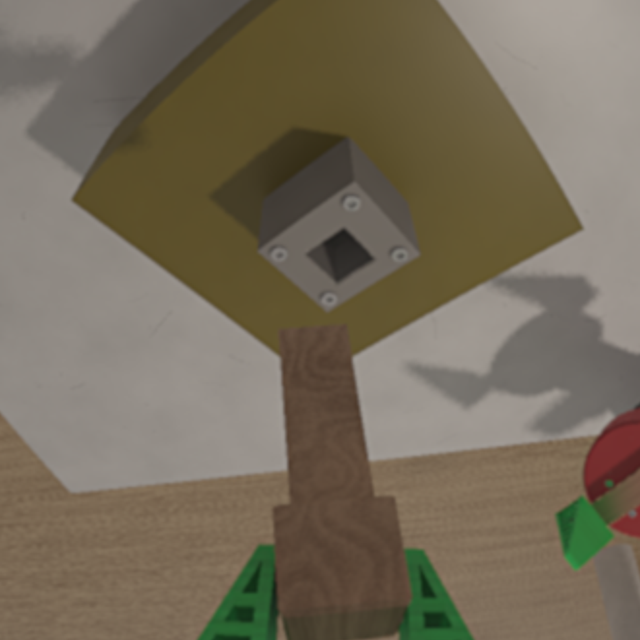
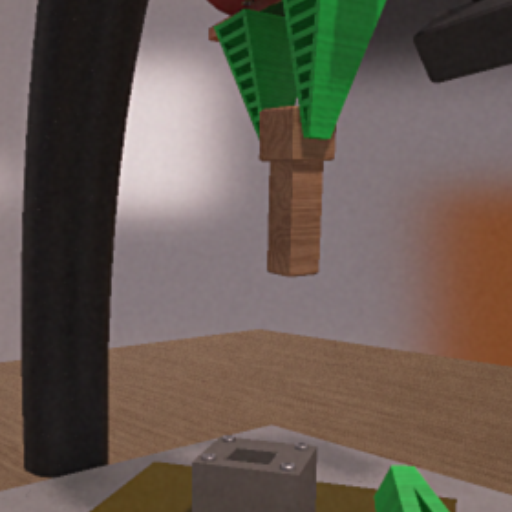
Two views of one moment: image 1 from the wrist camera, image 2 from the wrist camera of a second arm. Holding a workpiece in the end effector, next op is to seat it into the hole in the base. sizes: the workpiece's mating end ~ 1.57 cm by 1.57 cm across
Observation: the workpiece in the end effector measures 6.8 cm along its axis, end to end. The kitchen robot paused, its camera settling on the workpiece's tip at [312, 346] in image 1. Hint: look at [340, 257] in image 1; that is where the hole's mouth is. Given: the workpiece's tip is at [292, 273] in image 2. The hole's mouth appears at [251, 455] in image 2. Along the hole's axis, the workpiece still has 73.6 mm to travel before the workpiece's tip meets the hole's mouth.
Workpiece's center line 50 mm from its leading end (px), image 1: [334, 538]
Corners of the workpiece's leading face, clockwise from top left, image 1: [282, 328], [341, 324], [340, 363], [286, 367]
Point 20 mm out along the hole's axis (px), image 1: [342, 292]
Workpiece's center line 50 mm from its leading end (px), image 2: [296, 153]
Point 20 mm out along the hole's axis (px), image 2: [252, 408]
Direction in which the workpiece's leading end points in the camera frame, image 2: [0.01, 0.97, 0.24]
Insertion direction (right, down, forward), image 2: [0.01, 0.99, 0.16]
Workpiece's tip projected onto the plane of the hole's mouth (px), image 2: [289, 439]
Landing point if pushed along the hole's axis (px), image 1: [311, 192]
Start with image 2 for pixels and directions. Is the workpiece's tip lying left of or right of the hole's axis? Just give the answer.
Right
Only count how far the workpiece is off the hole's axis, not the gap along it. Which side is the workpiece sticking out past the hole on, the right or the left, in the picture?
right
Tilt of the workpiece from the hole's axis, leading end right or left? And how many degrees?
Left, 0.6°
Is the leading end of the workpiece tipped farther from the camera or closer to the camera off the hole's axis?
Farther
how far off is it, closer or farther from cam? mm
farther, 24.3 mm
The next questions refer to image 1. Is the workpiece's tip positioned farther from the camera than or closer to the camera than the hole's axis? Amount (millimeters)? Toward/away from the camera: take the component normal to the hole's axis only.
Closer, 27.6 mm
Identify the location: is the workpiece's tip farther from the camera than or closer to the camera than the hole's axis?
Closer
